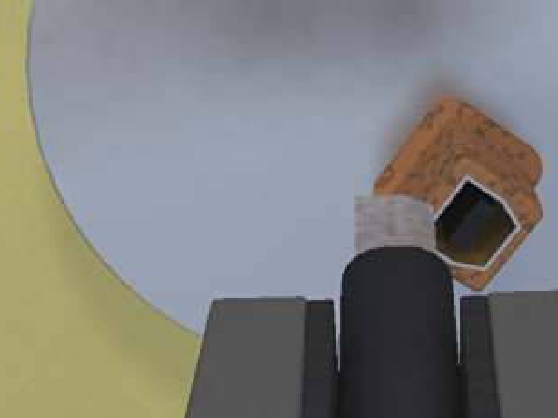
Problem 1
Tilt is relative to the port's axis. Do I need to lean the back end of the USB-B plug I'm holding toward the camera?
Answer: Yes.

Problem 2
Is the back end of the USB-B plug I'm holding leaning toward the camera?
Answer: No.

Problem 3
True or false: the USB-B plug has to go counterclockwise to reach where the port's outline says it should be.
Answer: False.

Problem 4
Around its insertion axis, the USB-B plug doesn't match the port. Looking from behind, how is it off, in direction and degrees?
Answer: Counter-clockwise by 37.8°

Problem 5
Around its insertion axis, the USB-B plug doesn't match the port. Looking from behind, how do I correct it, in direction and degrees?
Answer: Clockwise by 37.8°

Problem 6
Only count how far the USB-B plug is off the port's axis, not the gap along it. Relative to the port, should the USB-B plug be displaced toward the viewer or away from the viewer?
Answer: Away from the viewer

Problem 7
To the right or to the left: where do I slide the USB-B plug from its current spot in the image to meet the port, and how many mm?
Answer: To the right, 7.6 mm

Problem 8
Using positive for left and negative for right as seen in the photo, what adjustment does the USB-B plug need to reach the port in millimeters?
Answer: -7.6 mm

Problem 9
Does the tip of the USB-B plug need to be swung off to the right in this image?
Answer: No.

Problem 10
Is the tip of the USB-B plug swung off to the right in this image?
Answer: Yes.
